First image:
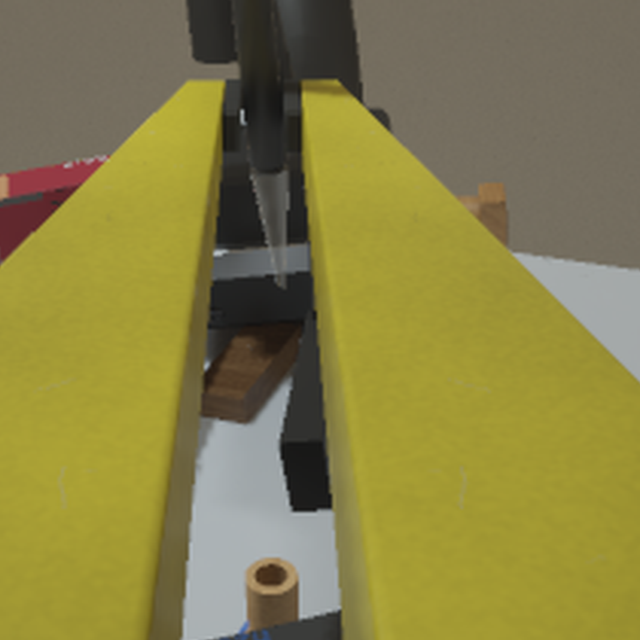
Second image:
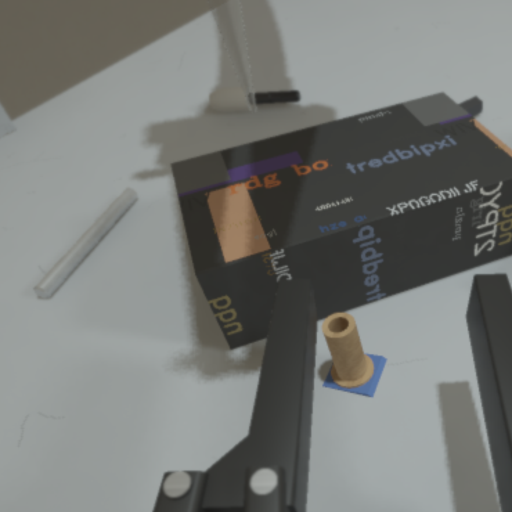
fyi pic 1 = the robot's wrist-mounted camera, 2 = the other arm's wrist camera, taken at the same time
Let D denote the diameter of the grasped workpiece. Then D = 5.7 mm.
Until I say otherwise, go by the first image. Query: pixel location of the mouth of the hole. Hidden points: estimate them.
[271, 575]
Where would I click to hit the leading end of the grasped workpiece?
[281, 286]
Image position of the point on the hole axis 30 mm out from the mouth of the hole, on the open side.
[266, 456]
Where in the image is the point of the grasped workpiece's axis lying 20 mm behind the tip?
[269, 168]
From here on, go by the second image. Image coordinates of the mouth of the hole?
[338, 324]
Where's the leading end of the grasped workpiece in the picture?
[254, 111]
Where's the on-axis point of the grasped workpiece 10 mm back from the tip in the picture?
[239, 56]
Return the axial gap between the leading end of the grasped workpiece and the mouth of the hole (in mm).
64.0
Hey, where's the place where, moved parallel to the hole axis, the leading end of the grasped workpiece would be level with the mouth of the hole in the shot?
[326, 327]
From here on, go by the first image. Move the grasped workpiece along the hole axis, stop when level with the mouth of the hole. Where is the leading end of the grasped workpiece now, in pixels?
[289, 574]
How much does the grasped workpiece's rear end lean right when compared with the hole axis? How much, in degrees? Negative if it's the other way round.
-4
